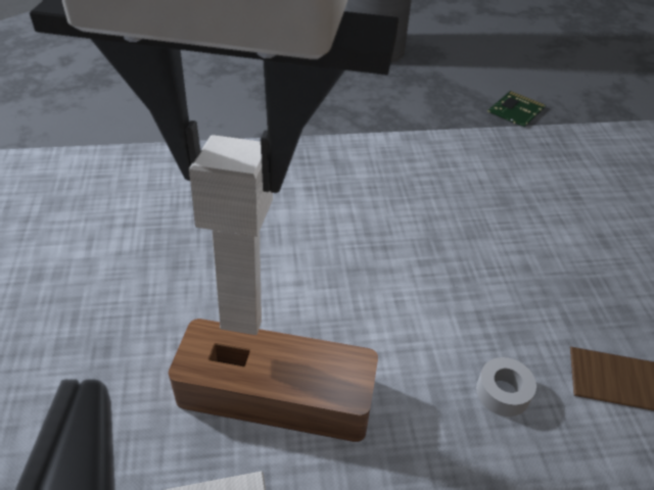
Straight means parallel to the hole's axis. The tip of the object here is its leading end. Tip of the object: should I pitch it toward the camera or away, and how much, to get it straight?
Away, 6°
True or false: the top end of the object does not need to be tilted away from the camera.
True
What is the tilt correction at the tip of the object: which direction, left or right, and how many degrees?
Right, 2°
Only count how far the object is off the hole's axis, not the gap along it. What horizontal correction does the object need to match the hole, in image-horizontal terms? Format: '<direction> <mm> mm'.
left 5.9 mm
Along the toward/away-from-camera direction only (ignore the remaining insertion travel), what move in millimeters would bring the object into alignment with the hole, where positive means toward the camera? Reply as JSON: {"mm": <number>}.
{"mm": 1.6}
